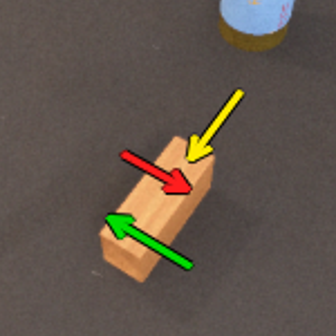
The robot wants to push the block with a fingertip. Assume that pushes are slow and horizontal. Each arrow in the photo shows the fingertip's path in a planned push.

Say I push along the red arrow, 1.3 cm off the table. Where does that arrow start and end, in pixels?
From [124, 154] to [186, 189]

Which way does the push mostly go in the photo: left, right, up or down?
right

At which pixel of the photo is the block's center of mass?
[159, 208]

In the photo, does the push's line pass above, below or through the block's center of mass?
Above it

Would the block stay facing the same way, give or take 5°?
No.
